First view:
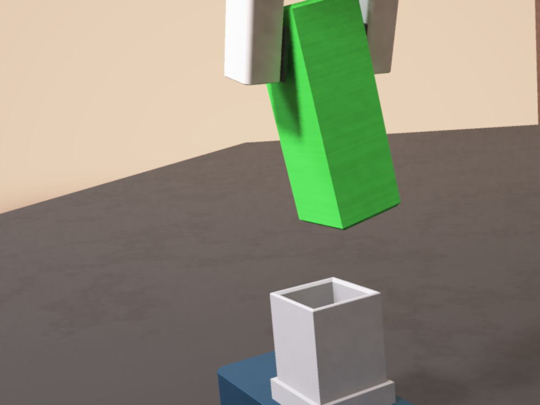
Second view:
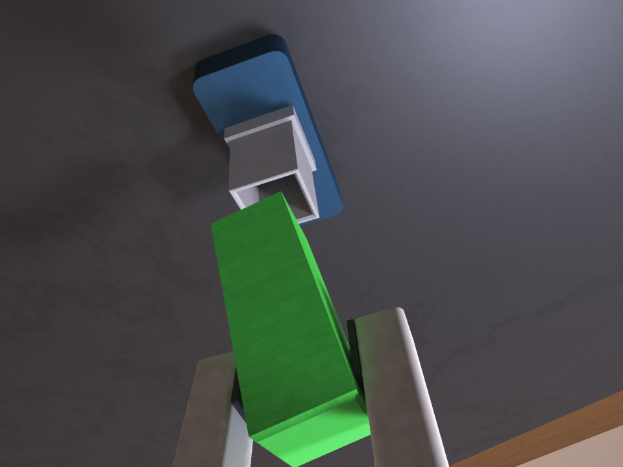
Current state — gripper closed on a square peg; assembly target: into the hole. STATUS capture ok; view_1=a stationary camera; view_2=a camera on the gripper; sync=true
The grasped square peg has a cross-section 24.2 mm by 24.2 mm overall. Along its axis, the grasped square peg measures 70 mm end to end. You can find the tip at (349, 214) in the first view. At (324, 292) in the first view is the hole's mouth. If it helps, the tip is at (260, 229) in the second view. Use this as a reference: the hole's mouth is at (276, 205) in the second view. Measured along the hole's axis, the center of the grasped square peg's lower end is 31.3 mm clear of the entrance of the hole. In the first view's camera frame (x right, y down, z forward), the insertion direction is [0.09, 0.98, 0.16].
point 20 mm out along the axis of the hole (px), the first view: (319, 238)
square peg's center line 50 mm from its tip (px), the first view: (316, 65)
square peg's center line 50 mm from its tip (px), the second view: (299, 359)
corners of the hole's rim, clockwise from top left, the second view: (236, 193), (294, 175), (313, 216), (260, 232)
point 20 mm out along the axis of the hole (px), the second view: (278, 241)
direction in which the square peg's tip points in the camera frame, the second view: [-0.27, -0.66, 0.70]
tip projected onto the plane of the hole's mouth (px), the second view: (258, 169)
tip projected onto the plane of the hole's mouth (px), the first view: (356, 305)

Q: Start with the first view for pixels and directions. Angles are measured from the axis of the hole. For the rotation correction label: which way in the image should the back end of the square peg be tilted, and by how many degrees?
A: Right, 8°

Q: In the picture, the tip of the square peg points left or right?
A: right

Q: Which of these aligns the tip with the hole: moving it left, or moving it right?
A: left

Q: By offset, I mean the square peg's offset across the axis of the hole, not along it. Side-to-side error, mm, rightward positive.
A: 10.9 mm

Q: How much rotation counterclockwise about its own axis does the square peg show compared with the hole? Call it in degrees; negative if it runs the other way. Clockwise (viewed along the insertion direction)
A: +1

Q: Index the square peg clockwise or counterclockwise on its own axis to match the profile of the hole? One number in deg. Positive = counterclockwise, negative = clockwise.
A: -1

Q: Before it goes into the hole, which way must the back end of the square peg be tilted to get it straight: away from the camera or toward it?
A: The back end must be tilted 6° away from the camera.

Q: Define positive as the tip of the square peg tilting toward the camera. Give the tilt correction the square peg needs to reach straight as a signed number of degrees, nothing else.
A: 6

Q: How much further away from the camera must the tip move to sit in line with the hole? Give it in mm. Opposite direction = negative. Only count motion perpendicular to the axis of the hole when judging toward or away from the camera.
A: +16.9

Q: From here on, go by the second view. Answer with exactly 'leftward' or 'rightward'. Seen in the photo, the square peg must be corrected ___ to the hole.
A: rightward
